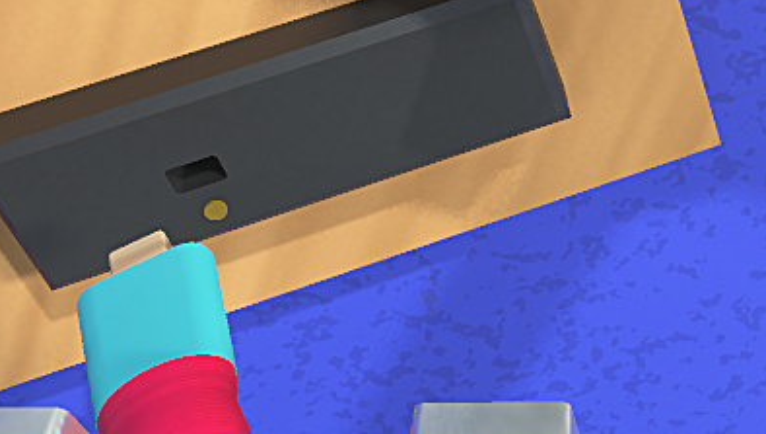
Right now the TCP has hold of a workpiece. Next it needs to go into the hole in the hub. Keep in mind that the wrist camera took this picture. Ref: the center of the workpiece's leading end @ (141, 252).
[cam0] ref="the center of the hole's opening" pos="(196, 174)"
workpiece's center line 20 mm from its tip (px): (169, 406)
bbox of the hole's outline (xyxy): [163, 154, 229, 195]
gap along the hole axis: 12 mm
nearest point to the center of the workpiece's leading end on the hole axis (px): (182, 257)
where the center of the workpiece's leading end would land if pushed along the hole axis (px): (159, 169)
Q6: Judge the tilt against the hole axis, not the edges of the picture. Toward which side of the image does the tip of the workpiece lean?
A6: Left
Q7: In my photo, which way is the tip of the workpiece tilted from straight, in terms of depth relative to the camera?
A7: Away from the camera
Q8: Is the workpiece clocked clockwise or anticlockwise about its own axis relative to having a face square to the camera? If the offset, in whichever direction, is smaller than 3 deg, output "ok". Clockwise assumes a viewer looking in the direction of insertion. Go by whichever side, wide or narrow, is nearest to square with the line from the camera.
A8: anticlockwise
